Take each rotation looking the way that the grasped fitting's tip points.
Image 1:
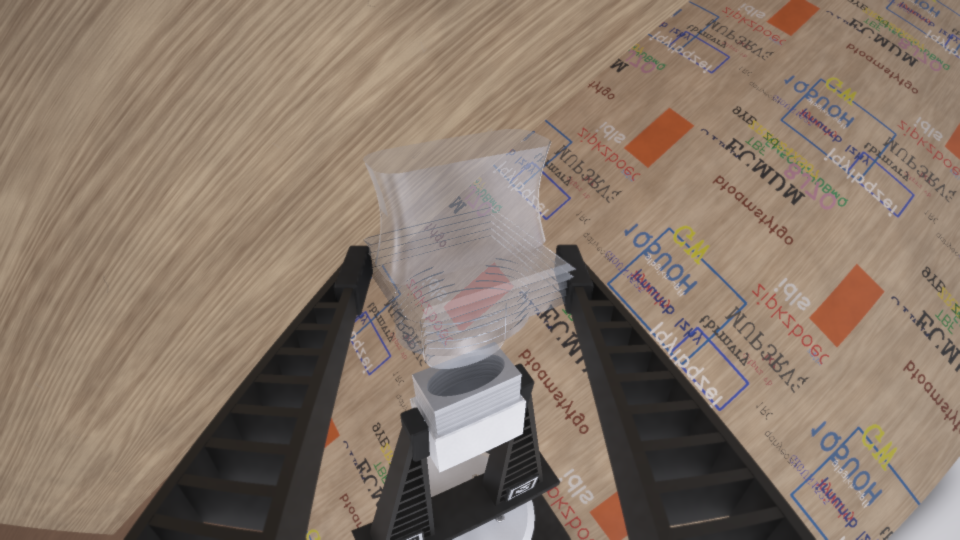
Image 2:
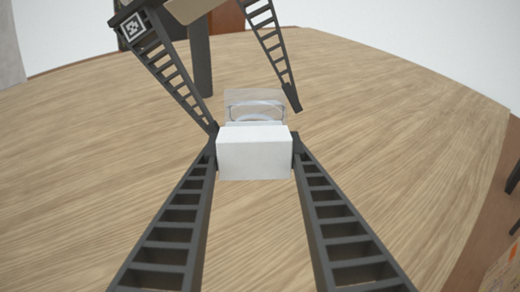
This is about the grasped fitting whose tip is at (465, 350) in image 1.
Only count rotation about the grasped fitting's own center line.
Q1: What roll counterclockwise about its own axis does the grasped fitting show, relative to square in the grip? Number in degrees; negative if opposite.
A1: 27
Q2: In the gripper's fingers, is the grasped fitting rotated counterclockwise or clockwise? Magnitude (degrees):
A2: 27° counterclockwise
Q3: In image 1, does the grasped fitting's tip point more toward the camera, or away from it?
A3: Away
